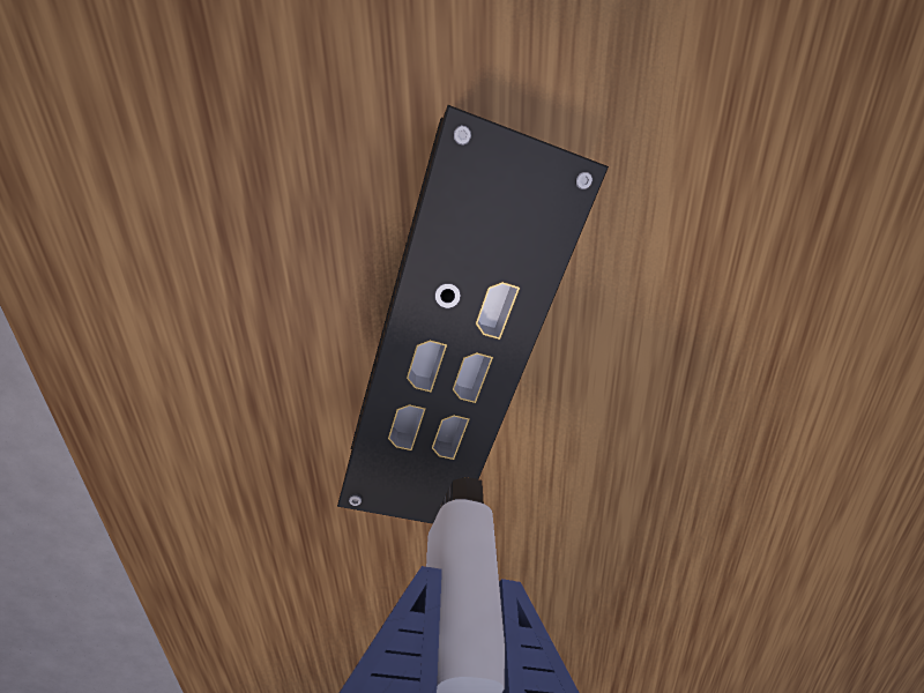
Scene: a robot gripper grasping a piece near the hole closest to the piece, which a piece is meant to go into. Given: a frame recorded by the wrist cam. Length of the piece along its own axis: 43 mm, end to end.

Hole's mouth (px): (449,436)
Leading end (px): (459,495)
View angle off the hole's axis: 35°
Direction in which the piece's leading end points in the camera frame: [-0.02, -0.54, 0.84]
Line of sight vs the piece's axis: 52°
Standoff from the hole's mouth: 31.8 mm
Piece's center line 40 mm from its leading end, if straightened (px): (476,655)
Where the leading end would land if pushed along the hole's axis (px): (451,427)
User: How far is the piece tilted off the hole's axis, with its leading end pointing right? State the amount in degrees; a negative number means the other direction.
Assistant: 4
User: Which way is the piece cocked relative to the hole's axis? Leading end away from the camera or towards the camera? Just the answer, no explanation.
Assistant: Towards
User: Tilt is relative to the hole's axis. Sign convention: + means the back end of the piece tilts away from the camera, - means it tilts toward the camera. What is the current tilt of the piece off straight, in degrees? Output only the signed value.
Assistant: +9
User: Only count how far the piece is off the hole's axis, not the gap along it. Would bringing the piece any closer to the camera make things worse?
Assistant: Yes
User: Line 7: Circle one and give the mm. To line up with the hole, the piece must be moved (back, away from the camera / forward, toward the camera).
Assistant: Back, away from the camera, 3.4 mm
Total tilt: 10°
